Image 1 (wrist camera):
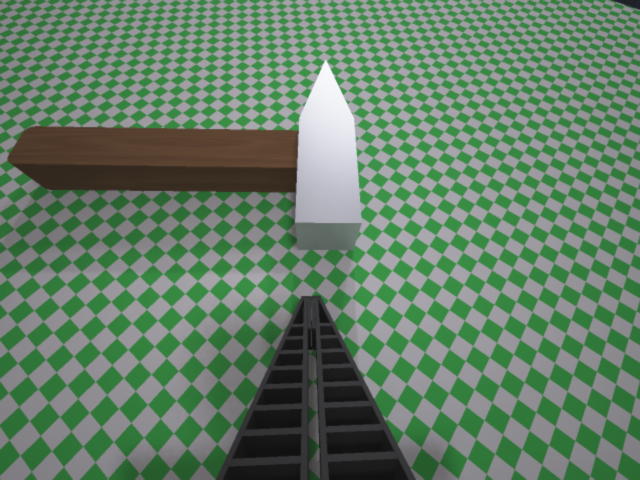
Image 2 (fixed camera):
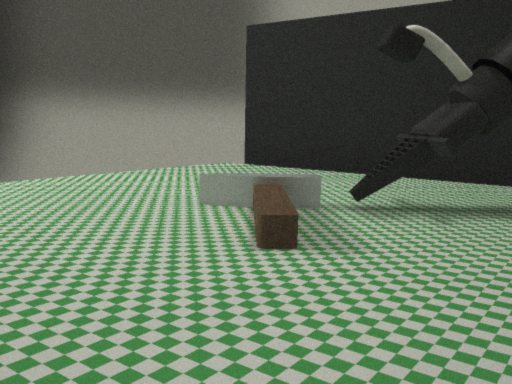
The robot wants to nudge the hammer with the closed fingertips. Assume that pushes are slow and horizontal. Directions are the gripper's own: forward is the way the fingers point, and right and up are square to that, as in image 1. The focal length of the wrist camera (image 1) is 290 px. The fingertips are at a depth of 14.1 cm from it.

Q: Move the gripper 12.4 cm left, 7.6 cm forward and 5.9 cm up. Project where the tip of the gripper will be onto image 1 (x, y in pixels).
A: [107, 155]

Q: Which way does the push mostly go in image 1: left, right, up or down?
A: left

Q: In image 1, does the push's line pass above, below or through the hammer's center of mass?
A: Below it

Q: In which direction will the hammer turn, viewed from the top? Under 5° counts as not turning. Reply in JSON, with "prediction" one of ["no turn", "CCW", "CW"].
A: {"prediction": "CW"}

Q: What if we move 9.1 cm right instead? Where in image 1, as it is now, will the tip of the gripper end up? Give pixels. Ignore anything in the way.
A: [494, 300]

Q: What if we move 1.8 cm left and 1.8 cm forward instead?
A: [276, 285]

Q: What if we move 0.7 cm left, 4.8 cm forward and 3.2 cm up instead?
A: [296, 210]
